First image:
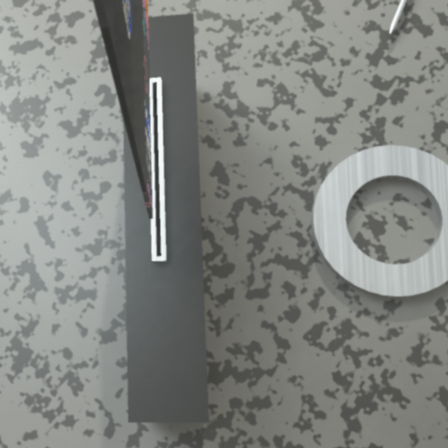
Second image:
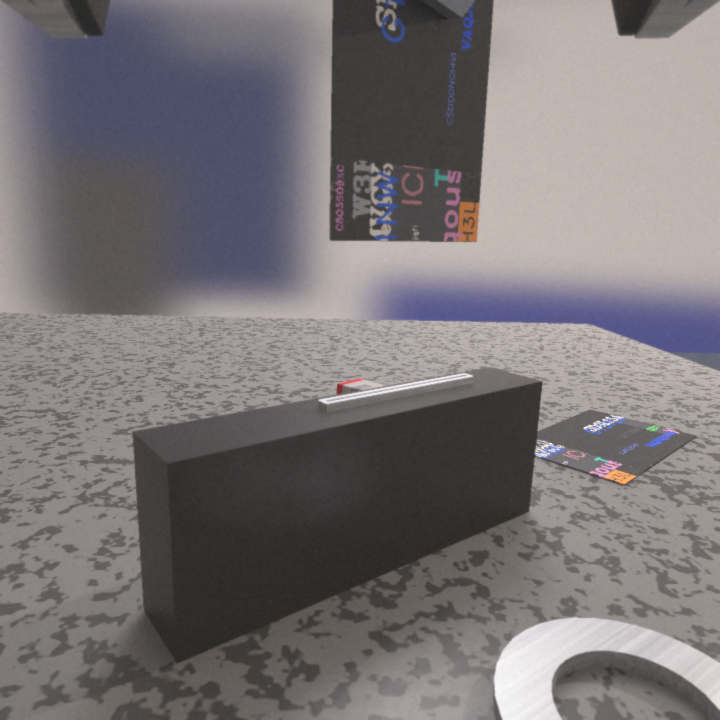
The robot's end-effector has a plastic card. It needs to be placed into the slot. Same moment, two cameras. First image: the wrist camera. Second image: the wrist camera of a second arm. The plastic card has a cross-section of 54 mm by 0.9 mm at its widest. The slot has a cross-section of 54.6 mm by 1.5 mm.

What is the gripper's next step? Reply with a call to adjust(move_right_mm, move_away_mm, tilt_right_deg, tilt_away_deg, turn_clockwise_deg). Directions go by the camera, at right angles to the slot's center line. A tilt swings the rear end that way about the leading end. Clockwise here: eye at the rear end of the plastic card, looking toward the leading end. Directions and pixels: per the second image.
adjust(-0.1, 0.2, 0, 0, 0)
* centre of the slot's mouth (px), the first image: (156, 167)
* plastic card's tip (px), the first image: (148, 105)
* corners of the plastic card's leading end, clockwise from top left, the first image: (144, 3), (147, 3), (153, 213), (149, 213)
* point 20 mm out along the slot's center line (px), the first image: (152, 141)
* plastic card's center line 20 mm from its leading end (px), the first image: (141, 60)
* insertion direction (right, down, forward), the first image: [0.13, 0.16, 0.98]
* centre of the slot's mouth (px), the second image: (402, 386)
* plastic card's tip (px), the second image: (410, 241)
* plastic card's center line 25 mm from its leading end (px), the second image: (414, 146)
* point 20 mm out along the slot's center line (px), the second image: (406, 319)
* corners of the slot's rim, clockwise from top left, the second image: (327, 400), (462, 375), (466, 376), (330, 401)
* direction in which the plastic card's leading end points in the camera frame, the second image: [-0.03, 0.97, 0.23]
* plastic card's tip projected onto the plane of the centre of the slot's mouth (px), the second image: (403, 387)
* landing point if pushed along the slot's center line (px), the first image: (157, 167)
